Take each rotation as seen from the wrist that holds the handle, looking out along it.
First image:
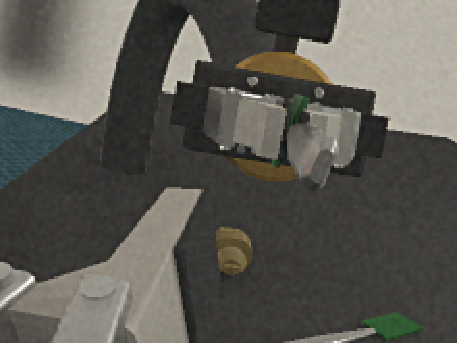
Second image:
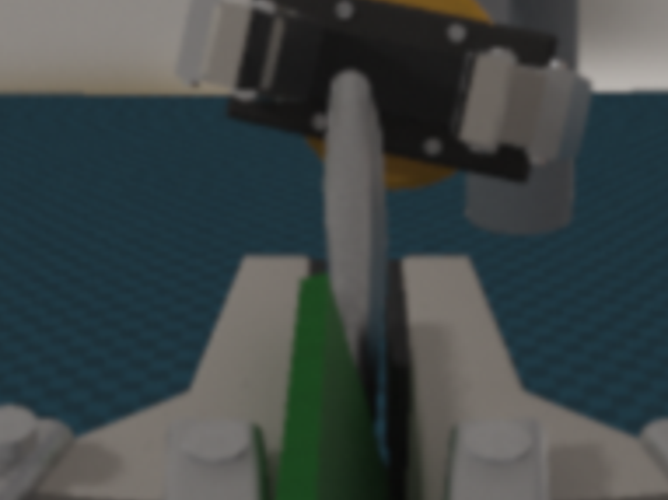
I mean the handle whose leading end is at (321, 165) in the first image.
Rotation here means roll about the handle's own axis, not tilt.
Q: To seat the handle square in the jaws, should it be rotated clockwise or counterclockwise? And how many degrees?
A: Clockwise, 14°
